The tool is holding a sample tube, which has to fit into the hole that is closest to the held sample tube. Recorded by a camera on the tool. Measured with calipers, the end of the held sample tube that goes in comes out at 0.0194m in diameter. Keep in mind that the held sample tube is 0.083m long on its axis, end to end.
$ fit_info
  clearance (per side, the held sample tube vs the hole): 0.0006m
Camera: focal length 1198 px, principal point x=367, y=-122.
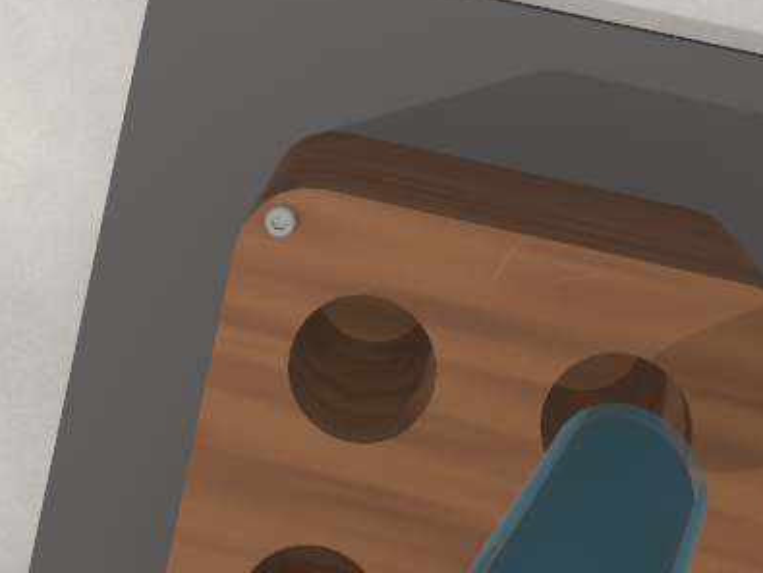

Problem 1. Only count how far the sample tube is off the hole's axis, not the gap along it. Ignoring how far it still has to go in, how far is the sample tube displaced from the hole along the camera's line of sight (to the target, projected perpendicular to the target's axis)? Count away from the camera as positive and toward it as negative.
-0.6 mm

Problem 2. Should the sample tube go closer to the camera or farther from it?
Farther

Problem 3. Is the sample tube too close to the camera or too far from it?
Too close

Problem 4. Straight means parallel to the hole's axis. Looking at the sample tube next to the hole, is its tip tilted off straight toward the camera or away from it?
Its tip is tilted off away from the camera.

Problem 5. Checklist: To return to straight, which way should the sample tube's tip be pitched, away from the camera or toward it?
The tip should be pitched 8° toward the camera.

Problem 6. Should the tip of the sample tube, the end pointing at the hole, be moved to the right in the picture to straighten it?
No

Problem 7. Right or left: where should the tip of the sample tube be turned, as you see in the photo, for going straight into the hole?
left

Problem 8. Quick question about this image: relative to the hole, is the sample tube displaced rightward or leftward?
It's displaced leftward.
